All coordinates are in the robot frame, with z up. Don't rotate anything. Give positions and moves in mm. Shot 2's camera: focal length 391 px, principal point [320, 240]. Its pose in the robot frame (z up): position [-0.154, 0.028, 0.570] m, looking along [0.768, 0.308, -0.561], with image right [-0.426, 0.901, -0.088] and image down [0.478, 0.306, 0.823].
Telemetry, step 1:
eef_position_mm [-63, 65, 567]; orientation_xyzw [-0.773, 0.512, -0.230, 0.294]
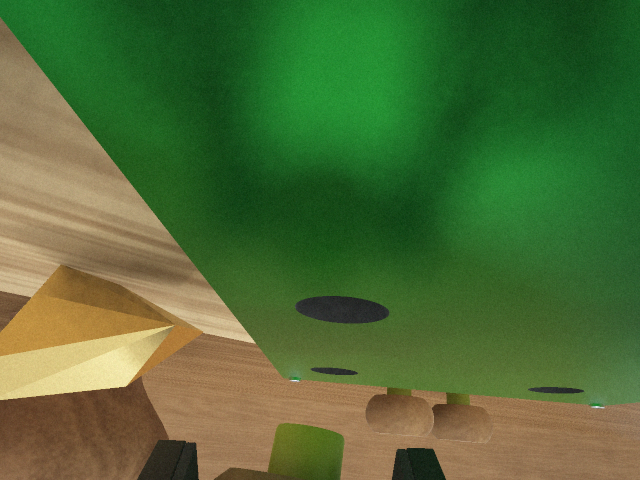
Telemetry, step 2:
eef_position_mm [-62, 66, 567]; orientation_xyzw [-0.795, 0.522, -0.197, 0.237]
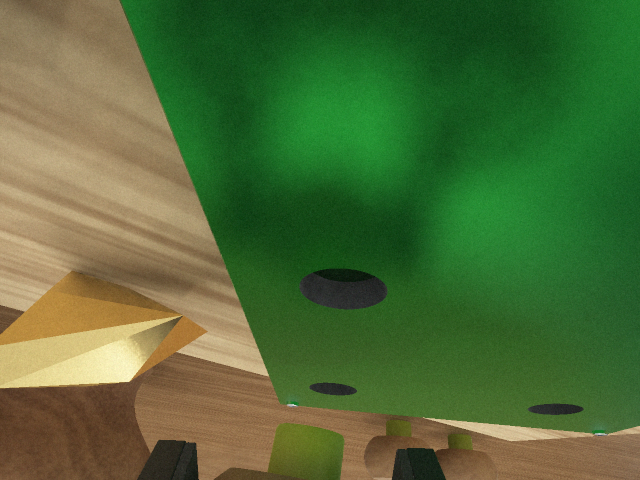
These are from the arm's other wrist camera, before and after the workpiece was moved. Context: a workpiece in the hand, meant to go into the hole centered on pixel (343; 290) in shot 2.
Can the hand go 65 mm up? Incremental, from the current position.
[0, 0, 65]

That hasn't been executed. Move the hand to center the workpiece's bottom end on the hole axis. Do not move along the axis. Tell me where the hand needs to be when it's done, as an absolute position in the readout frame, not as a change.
[-95, 56, 567]

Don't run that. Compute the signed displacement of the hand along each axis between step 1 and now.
[1, 1, 0]
